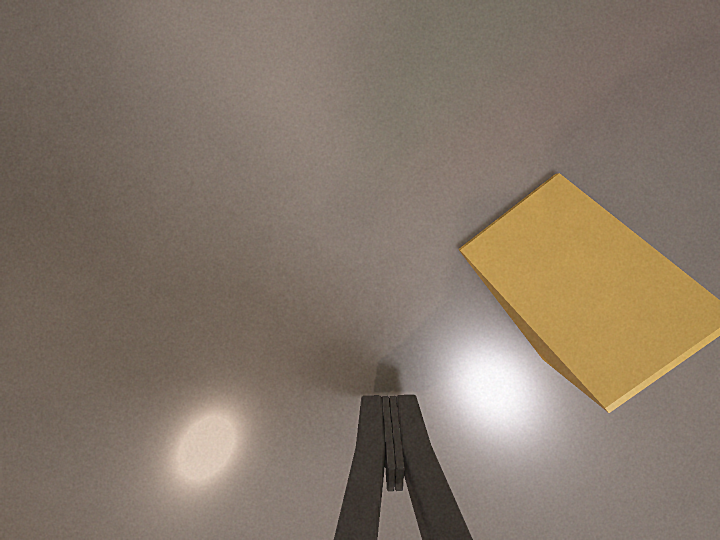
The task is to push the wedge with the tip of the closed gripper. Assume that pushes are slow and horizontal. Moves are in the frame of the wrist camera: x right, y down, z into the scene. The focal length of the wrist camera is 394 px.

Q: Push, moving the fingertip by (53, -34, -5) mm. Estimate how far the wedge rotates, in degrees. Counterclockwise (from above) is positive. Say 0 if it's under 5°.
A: 0
